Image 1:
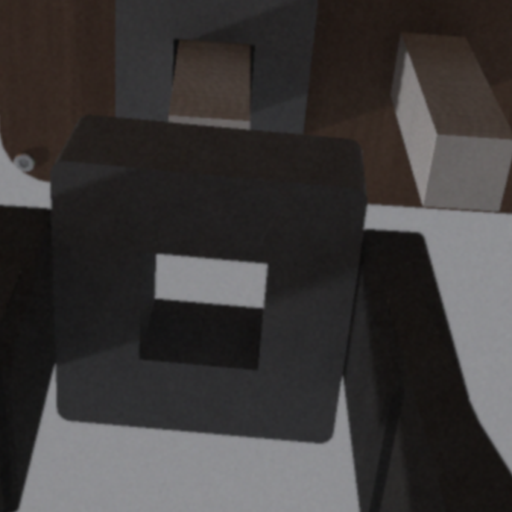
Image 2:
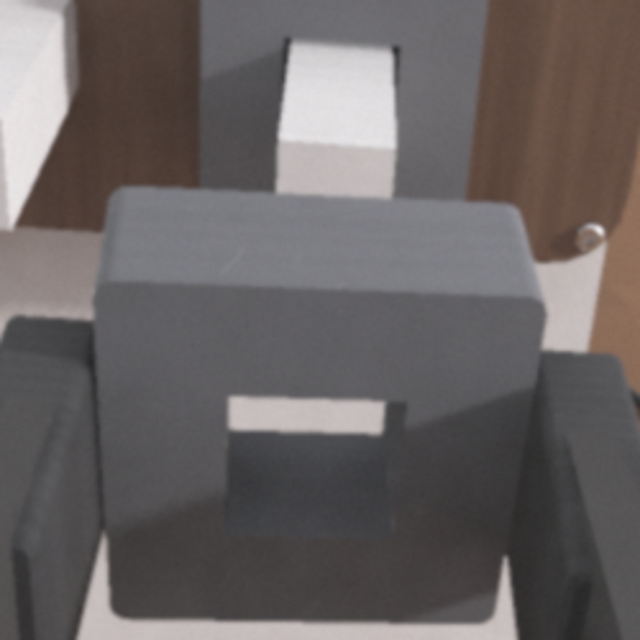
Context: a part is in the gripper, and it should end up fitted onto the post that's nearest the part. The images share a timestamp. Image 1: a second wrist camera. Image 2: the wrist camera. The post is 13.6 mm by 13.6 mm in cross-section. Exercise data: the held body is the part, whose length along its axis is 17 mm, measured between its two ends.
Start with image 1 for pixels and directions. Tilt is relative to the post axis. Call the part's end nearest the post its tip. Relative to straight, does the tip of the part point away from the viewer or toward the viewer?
away

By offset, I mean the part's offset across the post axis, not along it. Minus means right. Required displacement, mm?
1.6 mm

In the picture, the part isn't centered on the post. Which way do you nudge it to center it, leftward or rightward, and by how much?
Leftward, 1.6 mm

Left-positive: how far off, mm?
-1.6 mm

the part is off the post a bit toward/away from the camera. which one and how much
toward, 2.2 mm

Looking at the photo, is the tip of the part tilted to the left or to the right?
To the right.

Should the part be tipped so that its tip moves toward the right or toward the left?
Its tip should move toward the left.
